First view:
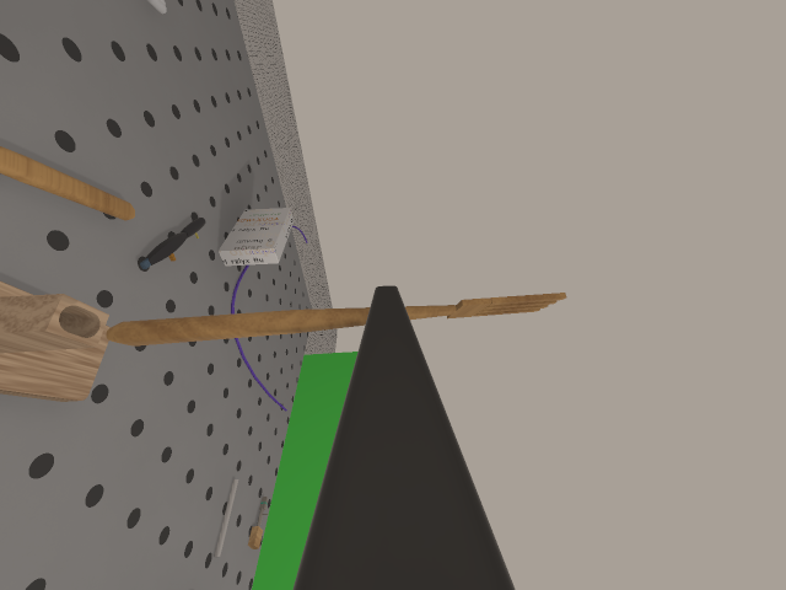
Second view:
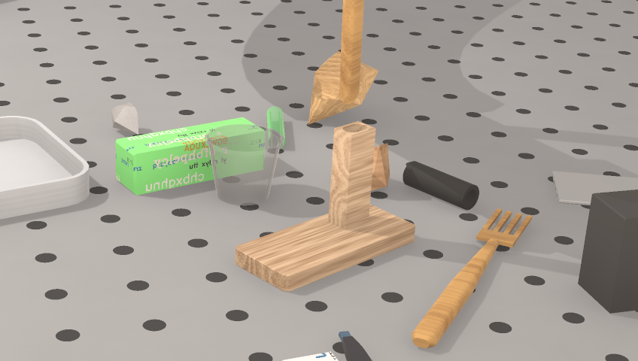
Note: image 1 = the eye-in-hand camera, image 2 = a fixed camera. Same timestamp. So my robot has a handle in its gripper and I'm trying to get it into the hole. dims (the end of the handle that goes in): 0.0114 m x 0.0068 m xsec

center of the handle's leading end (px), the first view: (115, 335)
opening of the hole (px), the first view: (80, 321)
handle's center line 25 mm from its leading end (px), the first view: (201, 328)
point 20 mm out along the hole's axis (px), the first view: (146, 318)
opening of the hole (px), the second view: (355, 128)
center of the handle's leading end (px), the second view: (348, 101)
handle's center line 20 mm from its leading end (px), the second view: (350, 62)
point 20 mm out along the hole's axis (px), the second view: (358, 88)
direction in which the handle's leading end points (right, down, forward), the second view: [-0.03, 0.88, 0.48]
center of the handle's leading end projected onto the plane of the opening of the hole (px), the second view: (347, 125)
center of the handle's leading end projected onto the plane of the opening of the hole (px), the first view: (75, 337)
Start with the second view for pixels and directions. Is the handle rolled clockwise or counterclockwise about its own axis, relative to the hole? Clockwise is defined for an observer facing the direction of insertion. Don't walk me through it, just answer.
counterclockwise
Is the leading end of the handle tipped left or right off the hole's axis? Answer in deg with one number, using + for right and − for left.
1
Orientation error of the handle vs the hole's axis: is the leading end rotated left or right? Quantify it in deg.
1° right
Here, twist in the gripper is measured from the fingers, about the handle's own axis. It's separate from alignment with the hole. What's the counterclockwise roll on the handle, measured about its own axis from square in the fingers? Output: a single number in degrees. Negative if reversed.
19
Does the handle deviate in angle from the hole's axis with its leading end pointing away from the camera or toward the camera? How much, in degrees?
6° away
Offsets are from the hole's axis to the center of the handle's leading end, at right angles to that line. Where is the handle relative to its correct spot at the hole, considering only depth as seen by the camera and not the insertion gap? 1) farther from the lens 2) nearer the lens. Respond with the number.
1
